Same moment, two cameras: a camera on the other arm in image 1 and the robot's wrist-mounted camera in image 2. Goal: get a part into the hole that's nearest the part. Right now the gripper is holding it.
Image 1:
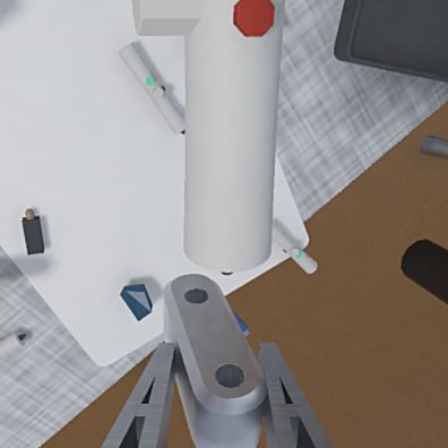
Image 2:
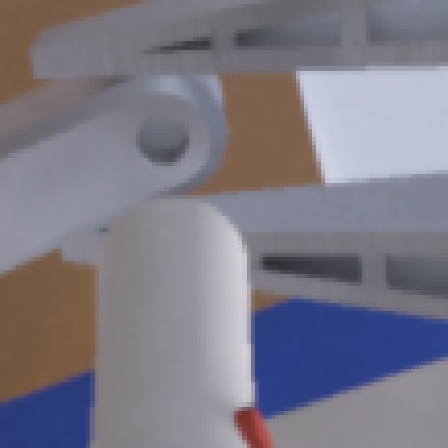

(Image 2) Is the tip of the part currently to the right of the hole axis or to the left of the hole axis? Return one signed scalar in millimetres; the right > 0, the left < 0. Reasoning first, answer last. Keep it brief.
Leading end at (171, 244), hole at (162, 140)
Gap along the axis ≈ 25.2 mm
Pushed straight in, it lands at (169, 158)
Its miss has a component of 6.6 px to the right
Scale that way ≈ 8.86 px/mm
Offset = 6.6 / 8.86 = 0.7 mm
So: 0.7
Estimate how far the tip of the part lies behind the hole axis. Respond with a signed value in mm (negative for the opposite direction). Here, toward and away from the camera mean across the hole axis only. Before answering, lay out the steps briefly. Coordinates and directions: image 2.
Image 2: leading end at (171, 244), hole at (162, 140)
Image 1: leading end at (226, 271), hole at (229, 375)
Let g be the gap along the axis, d the offset away from image 2's camera, and s the offset to the right in image 2
s ≈ 0.7 mm
In image 2 it looks 10.0 mm out along the axis: 0.32 g + 0.95 d - 0.01 s = 10.0
In image 1 it looks 16.0 mm out along the axis: 0.66 g - 0.75 s = 16.0
Solving: g = 25.0 mm, d = 2.1 mm
So: 2.1
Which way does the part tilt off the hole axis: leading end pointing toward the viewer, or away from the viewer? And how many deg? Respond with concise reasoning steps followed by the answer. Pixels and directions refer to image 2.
If it were straight, the part would be seen about 22° from end-on
It's seen about 25° from end-on
Its rear end leans 25 - 22 = 3° away from the viewer, so its leading end points toward the viewer
So: 3 degrees toward
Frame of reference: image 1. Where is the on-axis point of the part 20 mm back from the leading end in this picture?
(230, 158)
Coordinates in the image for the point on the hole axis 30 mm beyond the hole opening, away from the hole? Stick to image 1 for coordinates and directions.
(241, 246)
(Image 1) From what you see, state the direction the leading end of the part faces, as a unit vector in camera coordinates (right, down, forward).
[-0.01, 0.89, 0.46]
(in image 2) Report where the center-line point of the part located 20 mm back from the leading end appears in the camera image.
(172, 343)
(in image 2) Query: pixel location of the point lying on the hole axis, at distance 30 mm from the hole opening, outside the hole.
(164, 243)
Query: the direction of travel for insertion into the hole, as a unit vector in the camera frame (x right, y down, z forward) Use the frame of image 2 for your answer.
[-0.01, -0.29, 0.96]
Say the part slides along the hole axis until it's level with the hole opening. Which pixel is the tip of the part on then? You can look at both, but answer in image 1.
(218, 377)
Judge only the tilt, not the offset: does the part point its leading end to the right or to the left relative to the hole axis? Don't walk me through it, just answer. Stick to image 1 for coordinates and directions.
right
